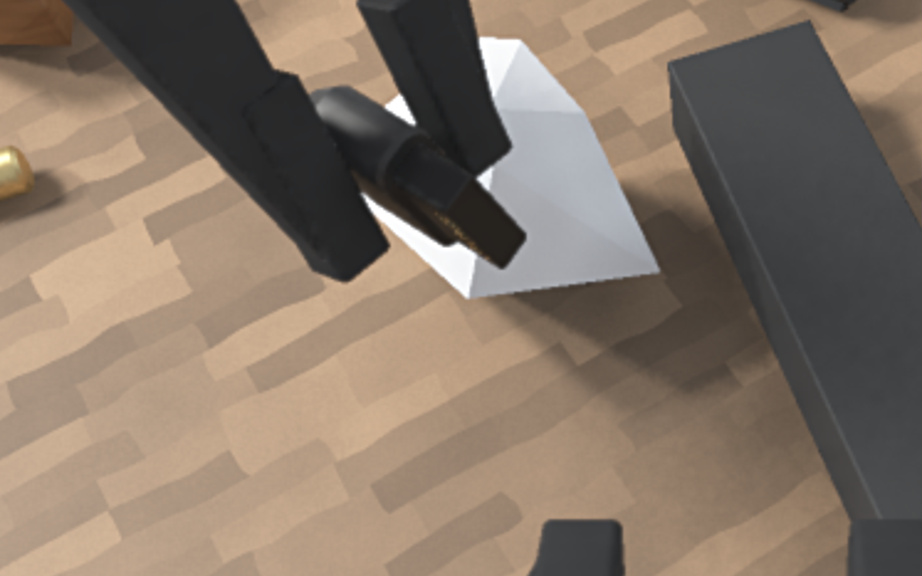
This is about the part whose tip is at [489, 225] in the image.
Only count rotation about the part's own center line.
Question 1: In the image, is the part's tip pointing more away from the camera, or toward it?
toward
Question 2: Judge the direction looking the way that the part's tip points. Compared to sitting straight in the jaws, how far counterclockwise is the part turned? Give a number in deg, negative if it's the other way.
-22
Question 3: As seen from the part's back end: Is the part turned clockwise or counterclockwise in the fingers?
clockwise
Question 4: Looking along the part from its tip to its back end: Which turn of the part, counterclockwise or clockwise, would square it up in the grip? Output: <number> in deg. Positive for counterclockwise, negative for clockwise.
-22
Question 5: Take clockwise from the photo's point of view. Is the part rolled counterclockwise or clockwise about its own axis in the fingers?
counterclockwise
